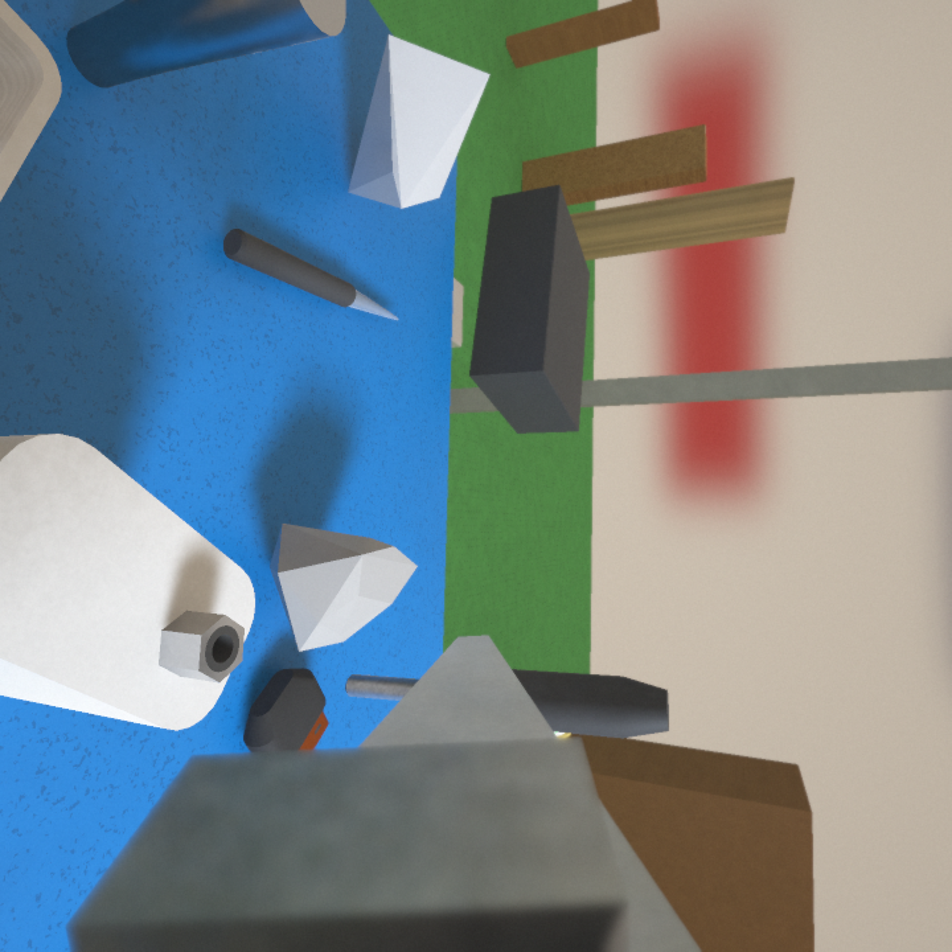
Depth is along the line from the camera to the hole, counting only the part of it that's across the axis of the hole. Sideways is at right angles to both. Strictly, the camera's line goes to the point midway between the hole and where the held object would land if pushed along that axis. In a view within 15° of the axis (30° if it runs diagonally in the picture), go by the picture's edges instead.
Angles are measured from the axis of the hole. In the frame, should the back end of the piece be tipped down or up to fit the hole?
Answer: down
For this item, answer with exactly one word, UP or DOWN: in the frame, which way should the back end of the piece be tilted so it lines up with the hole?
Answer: DOWN
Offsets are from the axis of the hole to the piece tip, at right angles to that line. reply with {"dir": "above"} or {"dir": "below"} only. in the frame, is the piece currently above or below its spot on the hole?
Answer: {"dir": "below"}
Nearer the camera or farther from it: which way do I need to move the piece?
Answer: Nearer the camera.
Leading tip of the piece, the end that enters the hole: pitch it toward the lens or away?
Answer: Away
